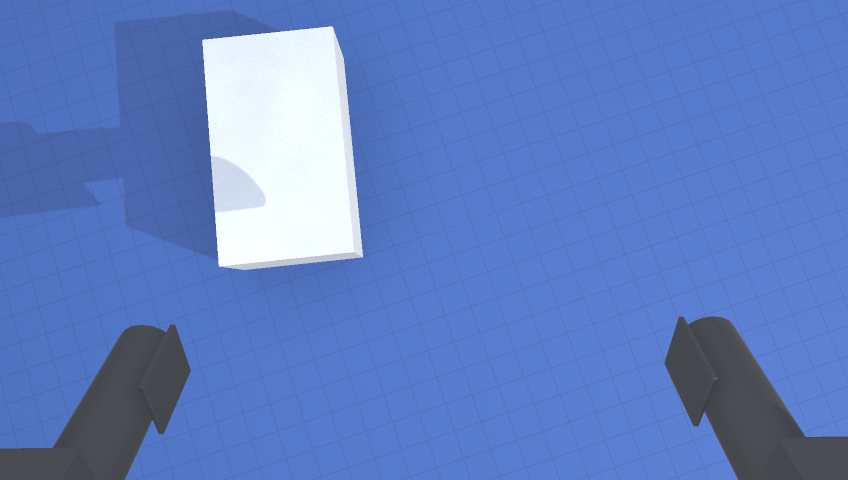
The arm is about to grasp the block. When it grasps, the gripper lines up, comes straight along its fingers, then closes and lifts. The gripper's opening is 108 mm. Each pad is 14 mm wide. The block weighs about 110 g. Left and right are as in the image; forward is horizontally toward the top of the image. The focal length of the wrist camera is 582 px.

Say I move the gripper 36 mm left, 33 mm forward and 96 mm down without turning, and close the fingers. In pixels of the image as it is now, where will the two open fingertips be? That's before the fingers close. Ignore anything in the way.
(196, 240) and (472, 236)

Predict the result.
It's held firmly, and lifts cleanly.

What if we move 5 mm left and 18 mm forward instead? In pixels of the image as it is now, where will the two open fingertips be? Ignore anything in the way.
(165, 268) and (646, 260)

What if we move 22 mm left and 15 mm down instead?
(119, 342) and (556, 335)
